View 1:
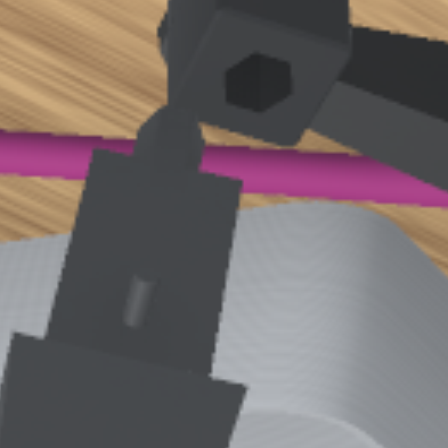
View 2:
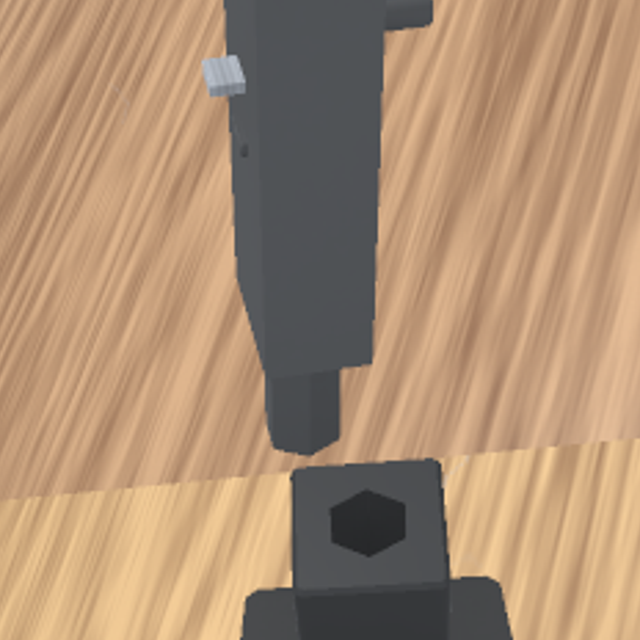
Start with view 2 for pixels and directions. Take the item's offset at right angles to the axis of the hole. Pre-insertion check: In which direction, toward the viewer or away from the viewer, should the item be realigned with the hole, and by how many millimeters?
Toward the viewer, 6.4 mm
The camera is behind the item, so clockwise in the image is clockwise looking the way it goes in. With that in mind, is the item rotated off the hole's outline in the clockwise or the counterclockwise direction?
It's rotated off in the counterclockwise direction.
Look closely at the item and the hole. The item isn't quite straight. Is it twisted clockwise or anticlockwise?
anticlockwise
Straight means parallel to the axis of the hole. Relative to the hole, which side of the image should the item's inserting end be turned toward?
Right
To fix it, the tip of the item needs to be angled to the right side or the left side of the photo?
It needs to be angled to the right side.
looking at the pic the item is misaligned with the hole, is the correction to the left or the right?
to the right
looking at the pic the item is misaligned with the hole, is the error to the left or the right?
to the left
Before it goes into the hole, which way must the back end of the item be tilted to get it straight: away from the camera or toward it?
The back end must be tilted 8° toward the camera.
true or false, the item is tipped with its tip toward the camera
true
